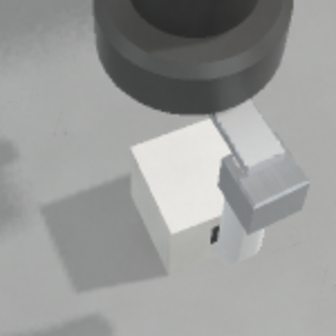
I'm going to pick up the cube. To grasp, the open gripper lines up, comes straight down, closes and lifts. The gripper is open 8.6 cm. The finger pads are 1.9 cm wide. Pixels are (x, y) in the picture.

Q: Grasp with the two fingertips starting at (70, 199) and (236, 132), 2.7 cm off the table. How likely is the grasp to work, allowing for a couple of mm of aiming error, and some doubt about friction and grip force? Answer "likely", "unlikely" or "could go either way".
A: likely
